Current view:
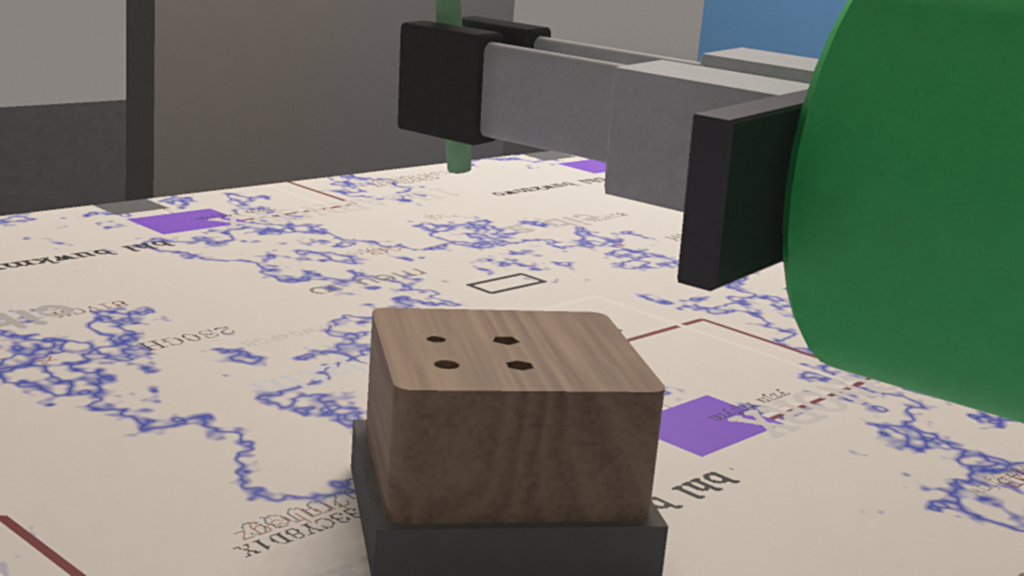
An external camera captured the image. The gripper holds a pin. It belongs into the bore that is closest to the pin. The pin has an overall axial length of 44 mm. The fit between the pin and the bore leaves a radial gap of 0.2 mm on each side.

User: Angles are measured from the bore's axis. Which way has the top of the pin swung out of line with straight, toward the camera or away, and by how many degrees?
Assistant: Toward the camera, 9.3°
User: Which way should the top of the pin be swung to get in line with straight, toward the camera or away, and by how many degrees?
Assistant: Away from the camera, 9.3°
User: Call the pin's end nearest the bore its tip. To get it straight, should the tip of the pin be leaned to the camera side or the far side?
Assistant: Lean it 9.3° to the camera side.
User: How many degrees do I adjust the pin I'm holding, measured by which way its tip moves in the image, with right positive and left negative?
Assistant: -7.6°
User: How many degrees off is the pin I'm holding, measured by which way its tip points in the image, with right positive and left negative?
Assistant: 7.6°
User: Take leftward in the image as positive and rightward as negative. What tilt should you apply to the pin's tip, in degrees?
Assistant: 7.6°
